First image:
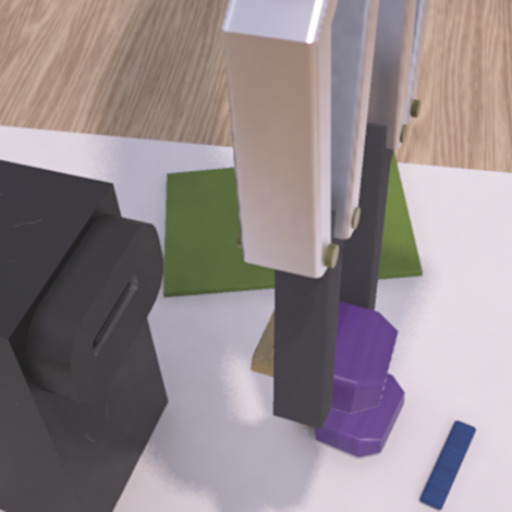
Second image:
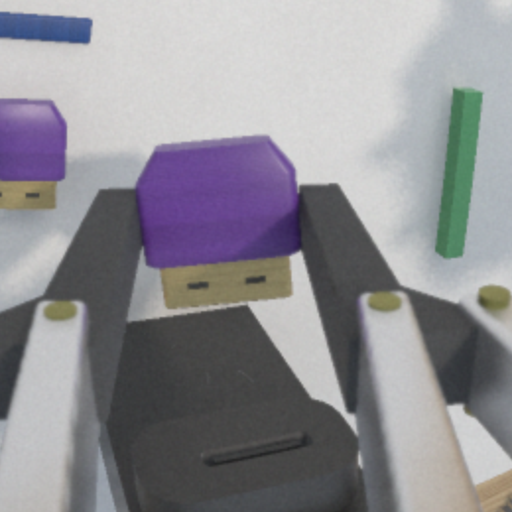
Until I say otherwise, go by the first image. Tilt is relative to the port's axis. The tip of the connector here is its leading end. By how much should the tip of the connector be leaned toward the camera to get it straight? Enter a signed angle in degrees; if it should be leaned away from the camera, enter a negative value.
-7°
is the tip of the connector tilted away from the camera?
no
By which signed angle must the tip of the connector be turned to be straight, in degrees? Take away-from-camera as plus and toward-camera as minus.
+7°
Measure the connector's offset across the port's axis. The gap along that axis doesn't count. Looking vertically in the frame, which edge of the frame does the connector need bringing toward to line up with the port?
The bottom edge
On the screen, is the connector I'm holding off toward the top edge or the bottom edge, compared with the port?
top
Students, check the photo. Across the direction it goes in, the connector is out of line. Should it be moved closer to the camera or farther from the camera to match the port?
Closer
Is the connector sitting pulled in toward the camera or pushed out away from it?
Pushed out away from the camera, 2.8 mm.
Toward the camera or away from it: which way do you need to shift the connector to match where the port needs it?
Toward
